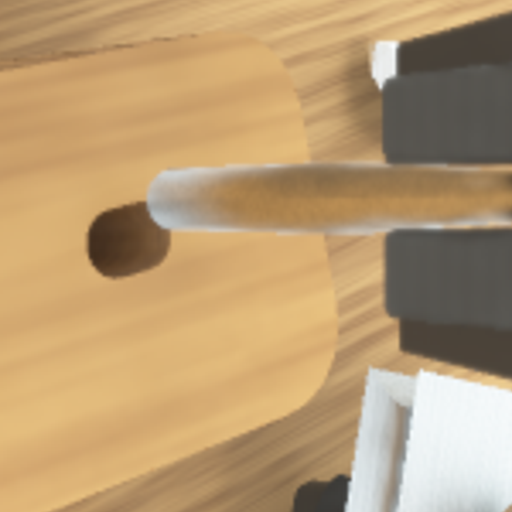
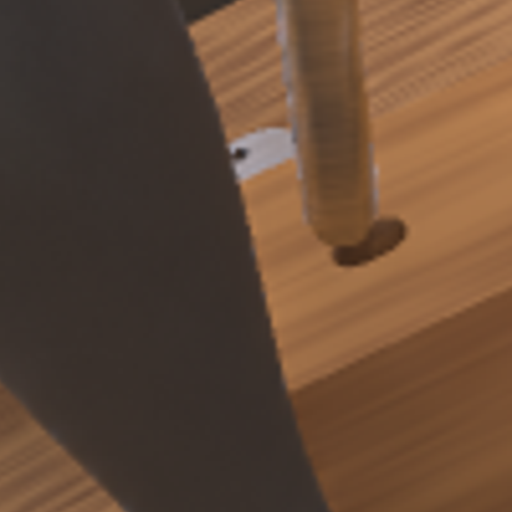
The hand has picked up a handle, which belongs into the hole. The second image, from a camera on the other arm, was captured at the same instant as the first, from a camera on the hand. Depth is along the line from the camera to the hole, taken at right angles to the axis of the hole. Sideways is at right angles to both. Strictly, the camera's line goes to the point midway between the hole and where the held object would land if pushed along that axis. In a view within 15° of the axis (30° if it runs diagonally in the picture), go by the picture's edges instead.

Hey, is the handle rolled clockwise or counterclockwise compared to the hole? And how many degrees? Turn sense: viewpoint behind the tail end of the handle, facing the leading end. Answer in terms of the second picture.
Clockwise, 12.0°

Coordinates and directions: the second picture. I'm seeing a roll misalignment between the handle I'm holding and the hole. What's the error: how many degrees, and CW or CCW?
12.0° CW

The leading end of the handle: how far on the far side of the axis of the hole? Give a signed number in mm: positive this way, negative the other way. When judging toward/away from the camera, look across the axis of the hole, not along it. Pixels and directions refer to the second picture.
-4.0

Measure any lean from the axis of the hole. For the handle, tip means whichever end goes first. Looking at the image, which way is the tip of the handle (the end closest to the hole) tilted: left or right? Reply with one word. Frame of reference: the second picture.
left

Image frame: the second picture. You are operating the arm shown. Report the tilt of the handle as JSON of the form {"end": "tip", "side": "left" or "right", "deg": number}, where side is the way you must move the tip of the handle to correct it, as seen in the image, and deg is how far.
{"end": "tip", "side": "right", "deg": 12.0}
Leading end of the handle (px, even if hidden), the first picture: (175, 199)
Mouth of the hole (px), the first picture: (129, 239)
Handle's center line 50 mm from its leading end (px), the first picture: (419, 197)
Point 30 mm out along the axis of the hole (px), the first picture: (306, 239)
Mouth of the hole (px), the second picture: (368, 242)
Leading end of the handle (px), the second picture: (344, 236)
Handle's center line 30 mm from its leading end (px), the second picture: (321, 47)
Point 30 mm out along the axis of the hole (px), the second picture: (300, 71)
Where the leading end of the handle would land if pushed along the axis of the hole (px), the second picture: (357, 267)
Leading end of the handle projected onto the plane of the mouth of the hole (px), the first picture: (144, 200)

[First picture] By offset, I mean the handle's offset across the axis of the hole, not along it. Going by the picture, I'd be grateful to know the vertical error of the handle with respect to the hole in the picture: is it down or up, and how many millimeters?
Up, 4.4 mm

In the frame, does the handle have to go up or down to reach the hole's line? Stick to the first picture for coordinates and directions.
It has to go down in the frame.
